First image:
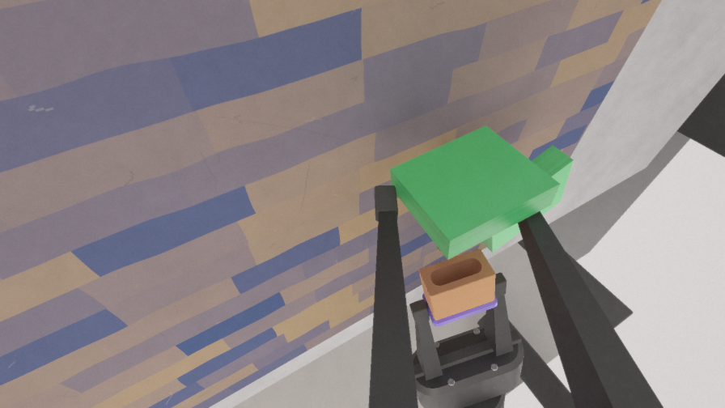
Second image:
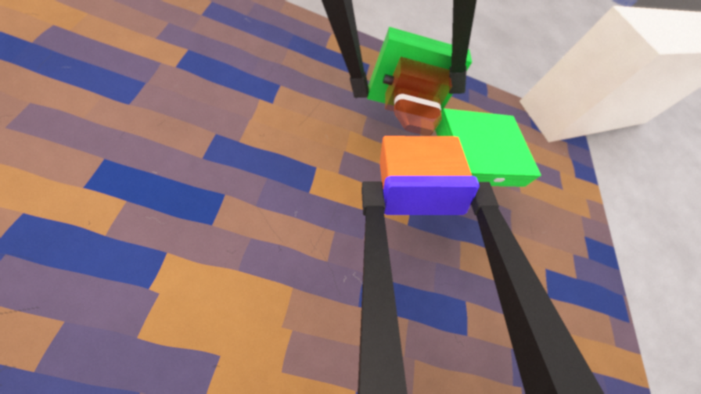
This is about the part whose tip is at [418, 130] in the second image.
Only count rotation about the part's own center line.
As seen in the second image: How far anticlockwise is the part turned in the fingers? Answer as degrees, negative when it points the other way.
-26
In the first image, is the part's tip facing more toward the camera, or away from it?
Away
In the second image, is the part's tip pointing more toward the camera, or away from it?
Toward
